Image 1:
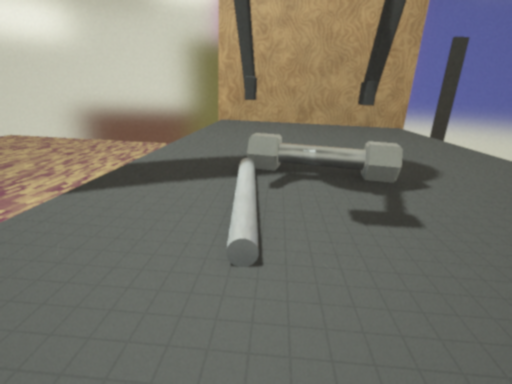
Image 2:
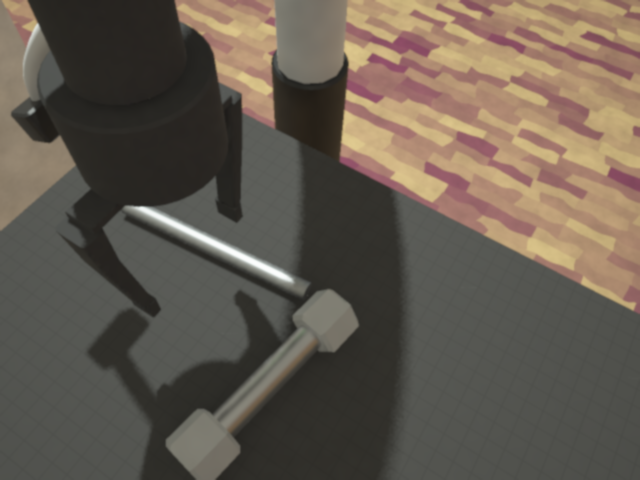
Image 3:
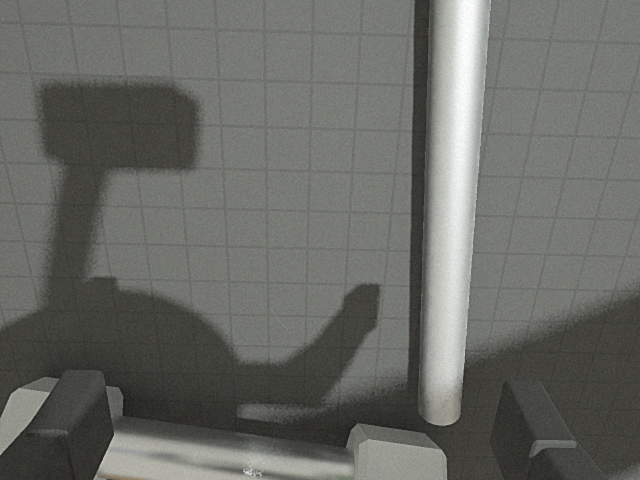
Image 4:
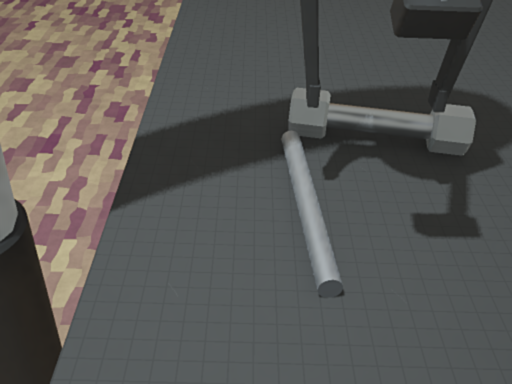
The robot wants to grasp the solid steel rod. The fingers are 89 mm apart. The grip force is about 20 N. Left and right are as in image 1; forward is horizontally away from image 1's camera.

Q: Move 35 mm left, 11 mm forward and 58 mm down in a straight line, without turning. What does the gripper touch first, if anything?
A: Nothing
